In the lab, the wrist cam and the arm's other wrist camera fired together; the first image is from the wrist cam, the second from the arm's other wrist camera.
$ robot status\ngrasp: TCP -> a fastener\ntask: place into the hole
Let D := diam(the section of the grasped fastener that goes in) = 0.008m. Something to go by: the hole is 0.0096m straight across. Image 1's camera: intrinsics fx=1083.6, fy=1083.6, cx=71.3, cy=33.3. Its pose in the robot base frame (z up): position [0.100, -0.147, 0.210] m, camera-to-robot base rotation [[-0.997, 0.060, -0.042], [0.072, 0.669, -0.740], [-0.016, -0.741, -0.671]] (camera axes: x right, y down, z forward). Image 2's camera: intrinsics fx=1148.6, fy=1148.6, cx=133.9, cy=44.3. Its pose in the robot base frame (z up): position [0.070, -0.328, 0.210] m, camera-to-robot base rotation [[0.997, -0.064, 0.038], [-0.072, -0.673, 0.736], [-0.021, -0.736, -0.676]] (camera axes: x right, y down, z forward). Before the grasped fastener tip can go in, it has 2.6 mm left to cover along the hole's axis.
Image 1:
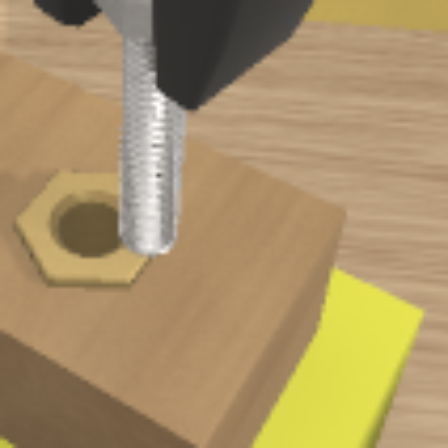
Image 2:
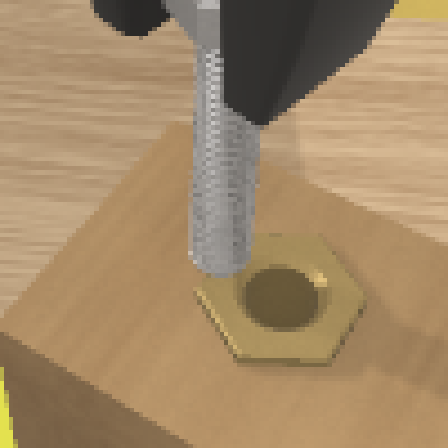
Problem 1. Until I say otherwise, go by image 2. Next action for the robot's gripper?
Move the fastener 8.2 mm right and 3.0 mm closer to the camera. Then push it straight in.

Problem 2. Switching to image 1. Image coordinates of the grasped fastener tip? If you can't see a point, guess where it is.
(148, 234)

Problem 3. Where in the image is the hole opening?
(91, 222)

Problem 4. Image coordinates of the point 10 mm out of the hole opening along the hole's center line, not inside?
(91, 176)

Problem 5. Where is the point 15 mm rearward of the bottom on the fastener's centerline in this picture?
(151, 161)

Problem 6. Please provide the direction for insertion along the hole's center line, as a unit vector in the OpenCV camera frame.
[0.02, 0.74, 0.67]

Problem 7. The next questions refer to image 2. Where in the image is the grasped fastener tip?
(220, 253)

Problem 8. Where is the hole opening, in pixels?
(281, 291)

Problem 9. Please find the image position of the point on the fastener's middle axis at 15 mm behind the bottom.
(224, 176)

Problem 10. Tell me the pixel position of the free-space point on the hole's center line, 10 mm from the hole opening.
(287, 243)

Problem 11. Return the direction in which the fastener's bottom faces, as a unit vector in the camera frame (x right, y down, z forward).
[0.02, 0.74, 0.67]

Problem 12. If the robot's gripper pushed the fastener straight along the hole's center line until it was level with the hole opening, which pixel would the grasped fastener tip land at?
(219, 266)

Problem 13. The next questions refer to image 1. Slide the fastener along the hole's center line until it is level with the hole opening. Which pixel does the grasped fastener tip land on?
(147, 246)
